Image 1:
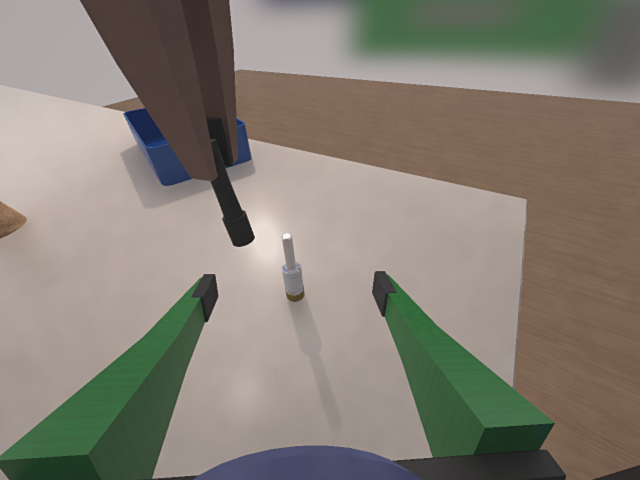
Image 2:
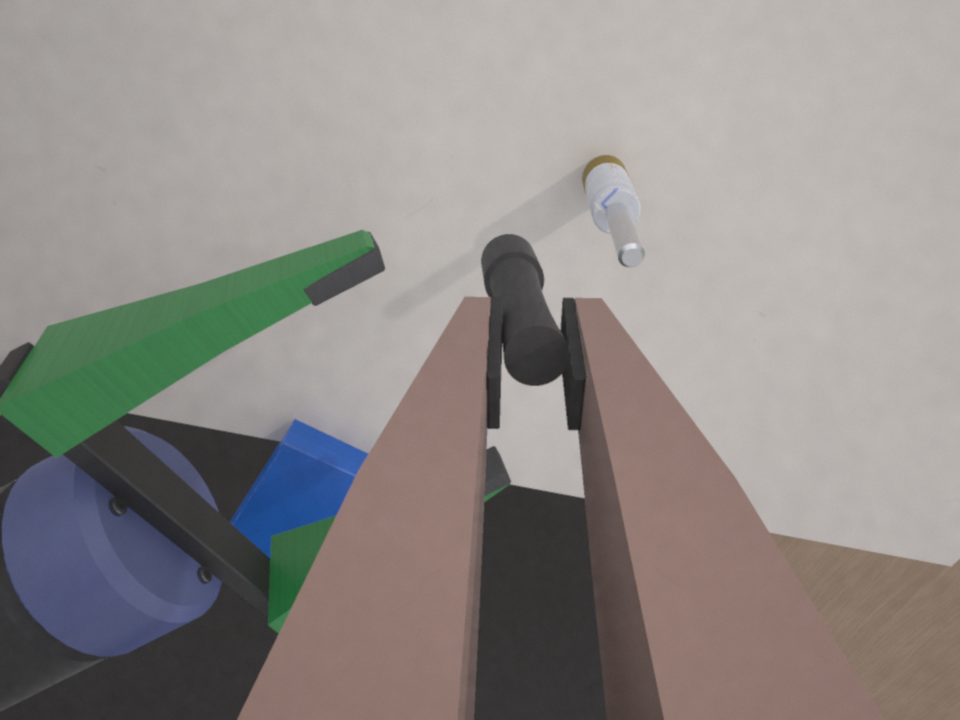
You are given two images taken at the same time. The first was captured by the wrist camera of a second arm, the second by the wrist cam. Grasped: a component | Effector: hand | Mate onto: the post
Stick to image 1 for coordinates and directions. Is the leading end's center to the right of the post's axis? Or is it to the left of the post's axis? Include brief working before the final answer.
Leading end at [243, 240], post at [286, 236]
Gap along the axis ≈ 21.6 mm
Pushed straight on, it lands at [251, 267]
Its miss has a component of 40.7 px to the left
Scale that way ≈ 1.56 px/mm
Offset = 40.7 / 1.56 = 26.1 mm
Final answer: Left
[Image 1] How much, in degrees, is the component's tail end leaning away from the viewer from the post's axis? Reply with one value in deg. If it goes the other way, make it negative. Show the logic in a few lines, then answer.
If it were straight, the component would be seen about 51° from end-on
It's seen about 62° from end-on
Its tail end leans 62 - 51 = 11° away from the viewer, so its leading end points toward the viewer
Final answer: 11
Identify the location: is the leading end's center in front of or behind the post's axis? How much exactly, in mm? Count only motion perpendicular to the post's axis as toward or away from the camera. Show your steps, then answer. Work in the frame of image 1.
Image 1: leading end at [243, 240], post at [286, 236]
Image 2: leading end at [508, 260], post at [632, 257]
Let g be the gap along the axis, d the offset away from image 1's camera, and s the offset to the right in image 1
s ≈ -26.0 mm
In image 1 it looks 0.9 mm out along the axis: 0.77 g + 0.63 d + 0.06 s = 0.9
In image 2 it looks -26.6 mm across the axis (right is positive): 0.99 d + 0.16 s = -26.6
Solving: g = 21.7 mm, d = -22.7 mm
Final answer: In front, 22.7 mm
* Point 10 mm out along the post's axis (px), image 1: [285, 224]
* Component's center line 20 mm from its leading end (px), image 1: [231, 209]
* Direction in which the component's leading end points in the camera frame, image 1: [0.18, 0.83, 0.53]
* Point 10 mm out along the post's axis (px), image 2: [638, 274]
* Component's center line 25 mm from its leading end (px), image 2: [518, 295]
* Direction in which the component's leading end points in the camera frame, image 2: [-0.04, -0.42, 0.91]
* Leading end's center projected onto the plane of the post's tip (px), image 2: [508, 223]
